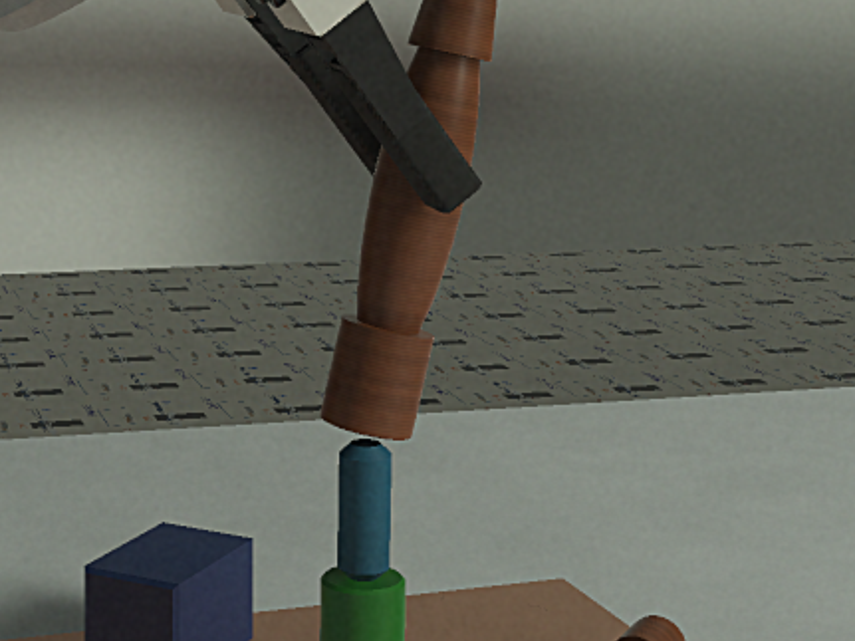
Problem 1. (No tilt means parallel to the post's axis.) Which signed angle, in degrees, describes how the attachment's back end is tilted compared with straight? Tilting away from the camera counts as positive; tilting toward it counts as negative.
+5°

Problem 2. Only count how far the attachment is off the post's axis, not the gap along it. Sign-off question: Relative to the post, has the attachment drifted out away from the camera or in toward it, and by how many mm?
Out away from the camera, 3.0 mm

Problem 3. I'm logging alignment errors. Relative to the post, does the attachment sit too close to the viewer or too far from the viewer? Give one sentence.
It sits too far from the viewer.

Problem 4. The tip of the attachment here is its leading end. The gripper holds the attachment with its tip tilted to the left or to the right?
The tip is tilted to the left.
